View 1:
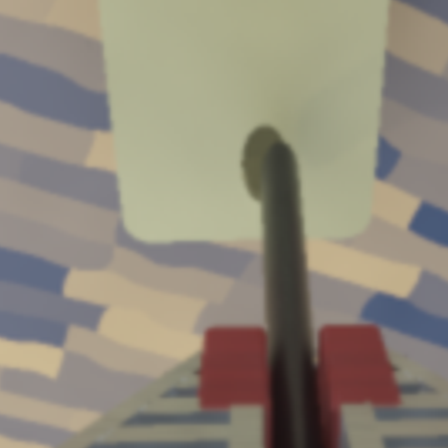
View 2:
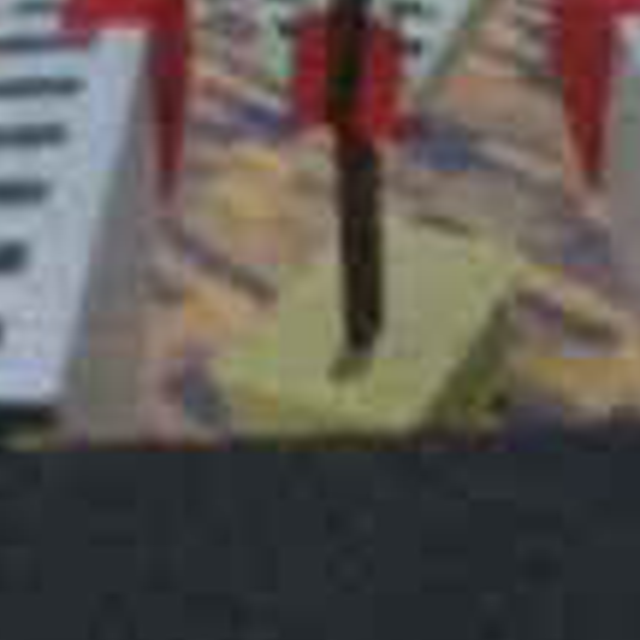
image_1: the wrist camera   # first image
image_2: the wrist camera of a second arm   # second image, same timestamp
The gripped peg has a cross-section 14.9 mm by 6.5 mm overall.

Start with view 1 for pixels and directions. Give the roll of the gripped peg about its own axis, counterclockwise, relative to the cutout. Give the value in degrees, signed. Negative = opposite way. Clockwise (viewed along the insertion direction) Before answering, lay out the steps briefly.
Across its tip, its midline runs from (260, 179) to (299, 179)
Matched to the cutout, that would run from (260, 179) to (299, 179)
So it's rolled about 0°
Answer: 0
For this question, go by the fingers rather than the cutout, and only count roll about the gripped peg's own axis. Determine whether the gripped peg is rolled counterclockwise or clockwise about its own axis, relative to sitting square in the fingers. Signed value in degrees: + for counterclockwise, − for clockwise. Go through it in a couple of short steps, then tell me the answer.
Across its tip, its midline runs from (260, 179) to (299, 179)
Square in the fingers, that would run from (260, 179) to (299, 179)
So it's rolled about 0°
Answer: 0
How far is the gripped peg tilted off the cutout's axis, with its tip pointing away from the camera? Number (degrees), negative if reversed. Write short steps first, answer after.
Tip at (279, 179)
50 mm back along its center line: (293, 400)
If it were straight, that would be at (292, 400)
The difference has a component of 0.1 px towards the camera
At about 5.36 px/mm, that's 0.1 / 5.36 = 0.0 mm
Its tail end leans asin(0.0 / 50) = 0° that way
Answer: 0
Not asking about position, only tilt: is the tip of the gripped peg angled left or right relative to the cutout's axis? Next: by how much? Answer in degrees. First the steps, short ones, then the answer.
Tip at (279, 179)
50 mm back along its center line: (293, 400)
If it were straight, that would be at (292, 400)
The difference has a component of 0.5 px right
At about 7.9 px/mm, that's 0.5 / 7.9 = 0.1 mm
Its tail end leans asin(0.1 / 50) = 0° that way
Answer: 0°
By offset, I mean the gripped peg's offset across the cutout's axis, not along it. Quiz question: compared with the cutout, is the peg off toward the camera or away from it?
Toward it
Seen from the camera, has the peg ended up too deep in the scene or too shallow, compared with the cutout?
Too shallow
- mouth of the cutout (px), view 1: (264, 165)
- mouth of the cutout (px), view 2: (353, 360)
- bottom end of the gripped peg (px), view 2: (365, 332)
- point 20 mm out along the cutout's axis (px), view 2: (348, 277)
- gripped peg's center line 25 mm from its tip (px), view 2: (360, 224)
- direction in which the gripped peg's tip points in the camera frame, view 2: [0.04, 0.91, 0.40]
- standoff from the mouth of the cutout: 6.6 mm
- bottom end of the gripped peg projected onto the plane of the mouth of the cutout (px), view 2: (366, 359)
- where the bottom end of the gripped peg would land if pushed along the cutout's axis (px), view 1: (278, 157)
